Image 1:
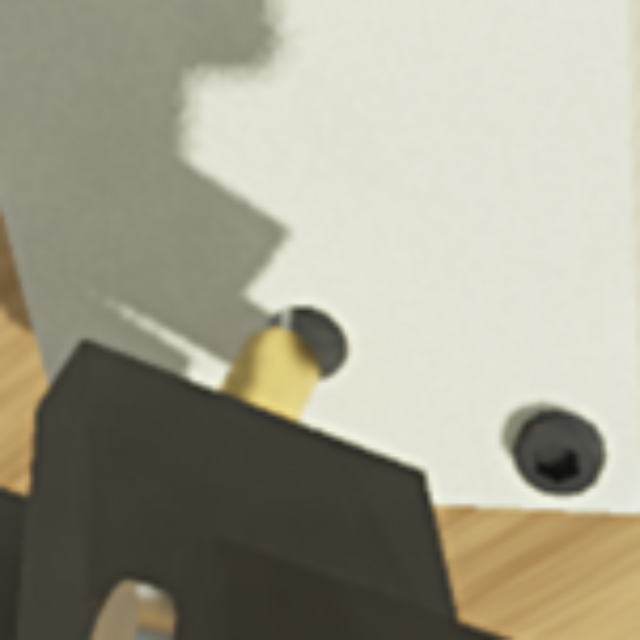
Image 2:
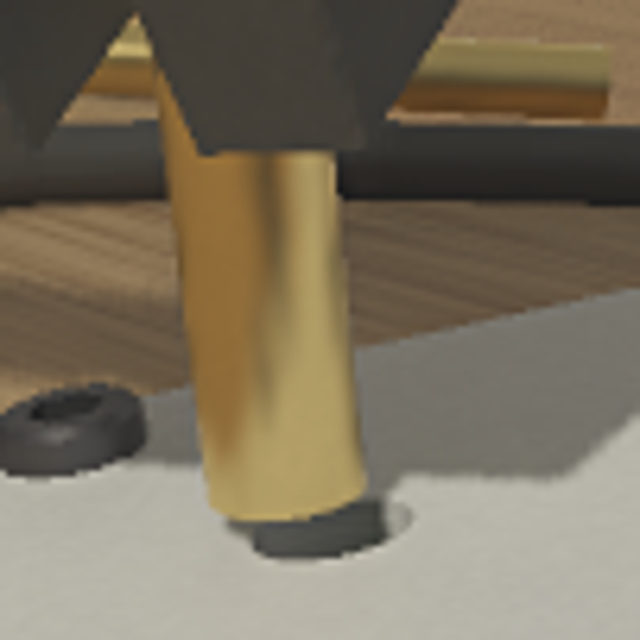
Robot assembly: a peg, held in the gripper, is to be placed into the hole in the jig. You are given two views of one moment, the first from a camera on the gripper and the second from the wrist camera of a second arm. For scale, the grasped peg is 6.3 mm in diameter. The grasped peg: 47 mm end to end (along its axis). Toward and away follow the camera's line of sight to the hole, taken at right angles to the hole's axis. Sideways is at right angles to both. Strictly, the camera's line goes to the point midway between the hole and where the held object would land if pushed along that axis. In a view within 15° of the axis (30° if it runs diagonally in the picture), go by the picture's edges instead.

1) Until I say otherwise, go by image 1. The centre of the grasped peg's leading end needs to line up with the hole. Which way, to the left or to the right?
Right
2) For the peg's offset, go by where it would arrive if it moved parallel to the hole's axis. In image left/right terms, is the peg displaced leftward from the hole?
Yes
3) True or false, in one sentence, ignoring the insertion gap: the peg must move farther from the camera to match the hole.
False, it must not move farther from the camera.
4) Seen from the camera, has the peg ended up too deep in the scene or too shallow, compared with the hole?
Too deep
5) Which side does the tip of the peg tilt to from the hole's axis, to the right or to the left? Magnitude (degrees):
0°
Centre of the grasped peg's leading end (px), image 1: (279, 366)
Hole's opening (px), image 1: (306, 343)
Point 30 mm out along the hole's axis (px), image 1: (169, 599)
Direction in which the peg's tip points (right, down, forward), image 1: [0.28, -0.56, 0.78]
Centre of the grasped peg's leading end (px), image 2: (286, 490)
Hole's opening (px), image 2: (331, 529)
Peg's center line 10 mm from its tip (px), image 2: (258, 245)
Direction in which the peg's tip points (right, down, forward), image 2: [0.15, 0.86, 0.48]
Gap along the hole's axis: 1.3 mm
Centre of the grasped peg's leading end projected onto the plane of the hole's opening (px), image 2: (291, 520)
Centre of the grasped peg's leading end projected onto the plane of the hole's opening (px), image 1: (283, 357)
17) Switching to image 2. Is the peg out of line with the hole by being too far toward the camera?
No
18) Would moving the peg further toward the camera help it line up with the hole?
Yes
